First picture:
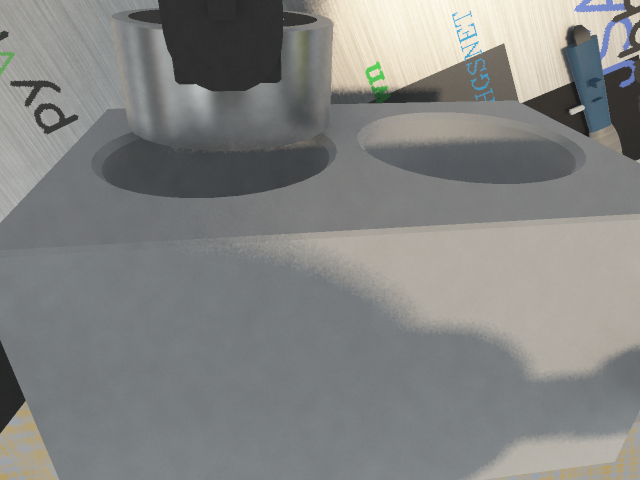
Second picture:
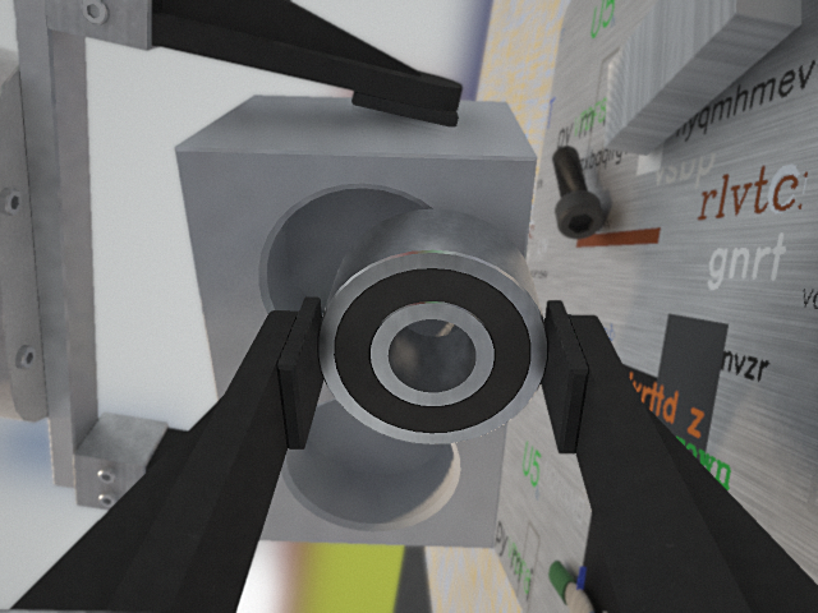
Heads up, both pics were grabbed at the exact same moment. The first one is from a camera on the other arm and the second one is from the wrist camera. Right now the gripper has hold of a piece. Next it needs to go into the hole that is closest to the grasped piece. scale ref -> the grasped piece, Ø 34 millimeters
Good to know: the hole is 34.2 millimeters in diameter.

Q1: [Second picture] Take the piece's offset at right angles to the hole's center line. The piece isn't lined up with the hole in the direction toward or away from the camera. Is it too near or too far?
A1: Too far
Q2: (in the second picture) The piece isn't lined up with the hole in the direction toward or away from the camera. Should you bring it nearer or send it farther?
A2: Nearer
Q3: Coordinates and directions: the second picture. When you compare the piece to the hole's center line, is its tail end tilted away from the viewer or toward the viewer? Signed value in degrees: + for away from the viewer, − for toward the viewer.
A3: 1
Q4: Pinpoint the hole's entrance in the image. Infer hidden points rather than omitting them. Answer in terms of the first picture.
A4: (219, 149)
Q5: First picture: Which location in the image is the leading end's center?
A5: (232, 117)
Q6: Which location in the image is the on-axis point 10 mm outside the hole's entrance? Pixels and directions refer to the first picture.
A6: (212, 82)
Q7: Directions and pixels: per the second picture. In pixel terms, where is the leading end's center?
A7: (433, 304)
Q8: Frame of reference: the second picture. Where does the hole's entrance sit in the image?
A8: (365, 288)
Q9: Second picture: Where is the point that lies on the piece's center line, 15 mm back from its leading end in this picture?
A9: (432, 353)
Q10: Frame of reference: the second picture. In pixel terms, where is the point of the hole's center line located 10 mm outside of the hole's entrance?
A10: (359, 316)
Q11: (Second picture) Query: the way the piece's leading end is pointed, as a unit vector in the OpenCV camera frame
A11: [0.03, -0.49, 0.87]
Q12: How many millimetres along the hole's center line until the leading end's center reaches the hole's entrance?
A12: 1.6 mm
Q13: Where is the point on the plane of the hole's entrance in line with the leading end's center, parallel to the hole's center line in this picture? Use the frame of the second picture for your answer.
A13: (433, 299)
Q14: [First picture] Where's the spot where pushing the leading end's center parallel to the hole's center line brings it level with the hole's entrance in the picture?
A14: (233, 127)
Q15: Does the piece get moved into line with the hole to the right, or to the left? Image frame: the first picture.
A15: left
